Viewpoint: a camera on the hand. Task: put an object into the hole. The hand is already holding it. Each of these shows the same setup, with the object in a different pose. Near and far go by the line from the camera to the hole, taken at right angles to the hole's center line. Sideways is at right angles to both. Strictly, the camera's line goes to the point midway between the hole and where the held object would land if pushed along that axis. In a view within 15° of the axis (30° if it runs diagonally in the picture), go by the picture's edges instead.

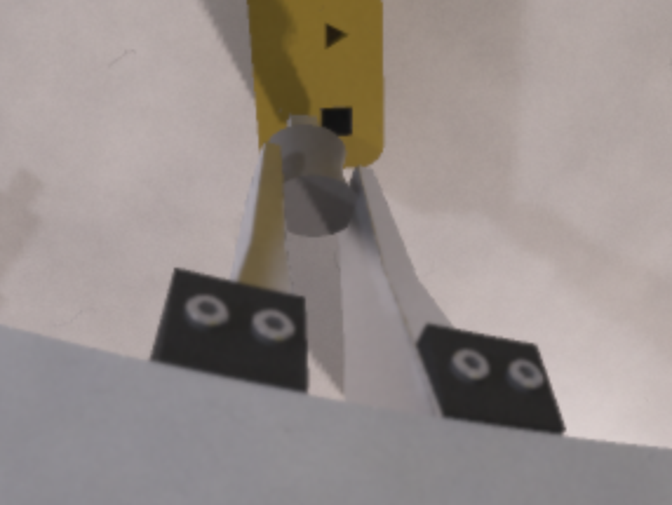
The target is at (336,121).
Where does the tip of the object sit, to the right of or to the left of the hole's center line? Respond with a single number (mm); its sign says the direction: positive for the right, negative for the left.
-8.3
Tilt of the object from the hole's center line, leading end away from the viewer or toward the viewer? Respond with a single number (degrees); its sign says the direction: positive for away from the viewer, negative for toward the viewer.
0.2
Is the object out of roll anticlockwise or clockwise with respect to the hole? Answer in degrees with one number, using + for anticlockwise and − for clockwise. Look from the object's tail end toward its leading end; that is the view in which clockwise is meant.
-9.2

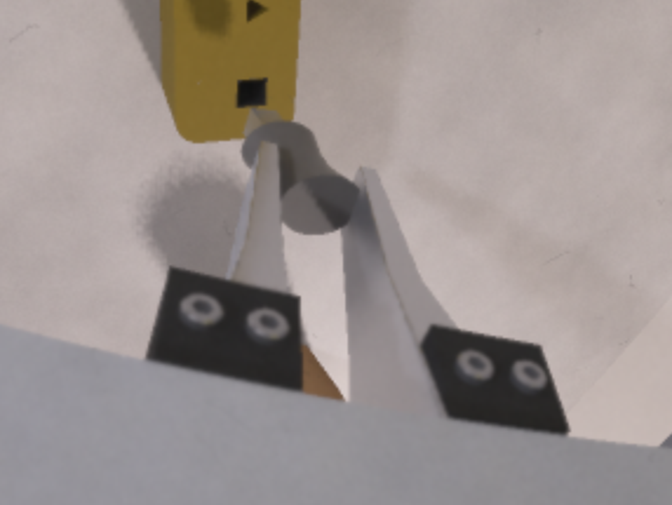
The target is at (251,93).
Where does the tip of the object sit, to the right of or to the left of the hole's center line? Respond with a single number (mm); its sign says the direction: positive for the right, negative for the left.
-1.7
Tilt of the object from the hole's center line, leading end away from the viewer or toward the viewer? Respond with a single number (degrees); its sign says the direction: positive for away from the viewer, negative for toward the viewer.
-2.0
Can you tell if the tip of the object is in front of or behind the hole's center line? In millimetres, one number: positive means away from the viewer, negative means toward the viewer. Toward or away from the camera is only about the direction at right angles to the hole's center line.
0.6
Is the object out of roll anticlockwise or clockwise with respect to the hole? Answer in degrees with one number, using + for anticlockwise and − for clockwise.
-14.2

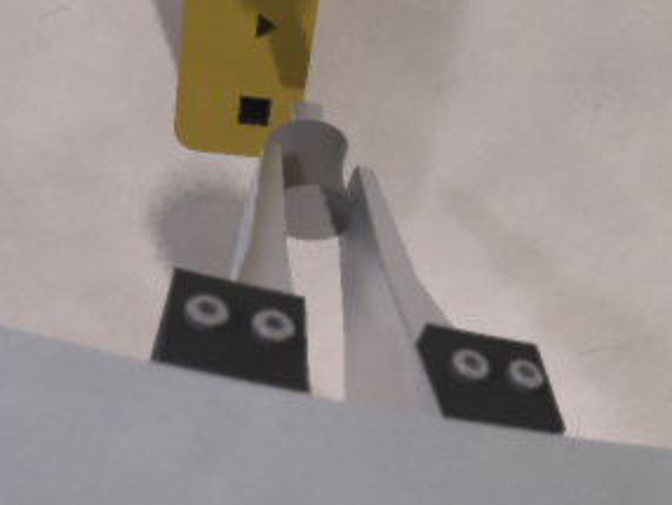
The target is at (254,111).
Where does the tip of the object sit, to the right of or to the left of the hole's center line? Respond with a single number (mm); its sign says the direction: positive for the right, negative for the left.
11.9
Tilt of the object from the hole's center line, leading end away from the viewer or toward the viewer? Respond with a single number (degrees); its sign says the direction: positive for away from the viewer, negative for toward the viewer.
-5.5
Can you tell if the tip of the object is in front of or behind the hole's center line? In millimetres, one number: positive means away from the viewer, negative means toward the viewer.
-1.7
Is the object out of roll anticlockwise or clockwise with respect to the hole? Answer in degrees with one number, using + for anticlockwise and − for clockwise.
-0.1
